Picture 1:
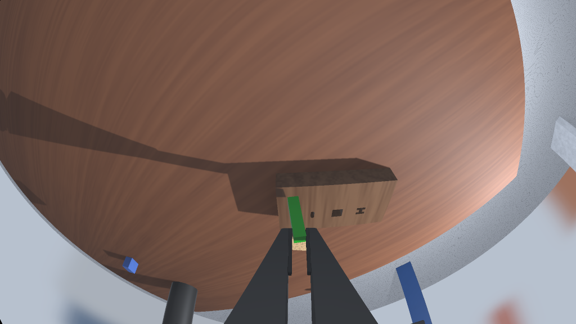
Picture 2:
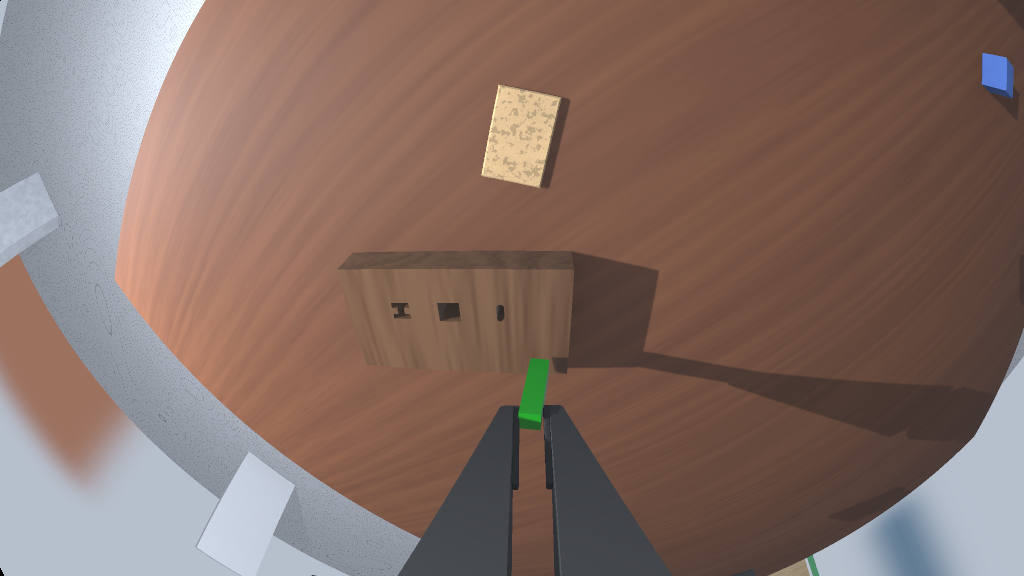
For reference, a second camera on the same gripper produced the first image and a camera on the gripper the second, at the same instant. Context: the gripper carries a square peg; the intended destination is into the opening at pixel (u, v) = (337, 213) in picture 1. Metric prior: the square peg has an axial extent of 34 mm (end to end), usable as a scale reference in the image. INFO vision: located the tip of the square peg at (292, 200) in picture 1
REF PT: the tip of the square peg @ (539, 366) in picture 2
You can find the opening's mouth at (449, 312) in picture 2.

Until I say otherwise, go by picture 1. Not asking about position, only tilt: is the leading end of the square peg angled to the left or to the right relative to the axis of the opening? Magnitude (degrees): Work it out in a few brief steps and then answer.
Leading end at (292, 200)
30 mm back along its center line: (299, 234)
If it were straight, that would be at (294, 233)
The difference has a component of 3.5 px to the right
At about 1.54 px/mm, that's 3.5 / 1.54 = 2.3 mm
Its rear end leans asin(2.3 / 30) = 4° that way, so its leading end points to the left
=> 4° left
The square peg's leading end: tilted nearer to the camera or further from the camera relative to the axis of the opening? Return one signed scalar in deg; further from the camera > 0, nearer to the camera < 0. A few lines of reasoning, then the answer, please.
Leading end at (292, 200)
30 mm back along its center line: (299, 234)
If it were straight, that would be at (294, 233)
The difference has a component of 2.8 px further from the camera
At about 0.88 px/mm, that's 2.8 / 0.88 = 3.2 mm
Its rear end leans asin(3.2 / 30) = 6° that way, so its leading end points nearer to the camera
=> -6
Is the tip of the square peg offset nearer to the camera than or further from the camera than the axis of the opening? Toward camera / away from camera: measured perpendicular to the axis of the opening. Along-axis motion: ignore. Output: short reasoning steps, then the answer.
Picture 1: leading end at (292, 200), opening at (337, 213)
Picture 2: leading end at (539, 366), opening at (449, 312)
Let g be the gap along the axis, d the offset away from picture 1's camera, and s the offset to the right in picture 1
s ≈ -32.9 mm
In picture 1 it looks -17.4 mm out along the axis: 0.78 g + 0.62 d + 0.07 s = -17.4
In picture 2 it looks 8.0 mm out along the axis: 0.6 g - 0.66 d + 0.45 s = 8.0
Solving: g = 4.7 mm, d = -30.3 mm
=> Nearer
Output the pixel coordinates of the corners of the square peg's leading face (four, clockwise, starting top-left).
(287, 197), (298, 195), (298, 202), (287, 203)
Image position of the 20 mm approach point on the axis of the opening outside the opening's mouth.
(341, 231)
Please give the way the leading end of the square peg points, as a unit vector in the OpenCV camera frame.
[-0.13, -0.64, 0.76]
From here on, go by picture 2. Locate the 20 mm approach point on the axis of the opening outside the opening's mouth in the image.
(437, 342)
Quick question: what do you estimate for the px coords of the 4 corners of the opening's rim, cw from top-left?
(436, 302), (458, 303), (461, 321), (440, 321)
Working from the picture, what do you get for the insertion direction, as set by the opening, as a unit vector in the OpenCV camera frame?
[0.06, -0.49, 0.87]
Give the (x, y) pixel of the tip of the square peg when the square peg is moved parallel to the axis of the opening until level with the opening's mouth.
(539, 359)
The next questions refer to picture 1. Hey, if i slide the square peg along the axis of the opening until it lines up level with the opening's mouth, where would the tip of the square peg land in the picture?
(292, 195)
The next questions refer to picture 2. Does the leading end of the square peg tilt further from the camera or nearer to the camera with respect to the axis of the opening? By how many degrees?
4° further
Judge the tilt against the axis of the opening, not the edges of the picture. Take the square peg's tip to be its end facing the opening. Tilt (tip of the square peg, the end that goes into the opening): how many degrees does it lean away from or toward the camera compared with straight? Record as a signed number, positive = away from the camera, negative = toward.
4°
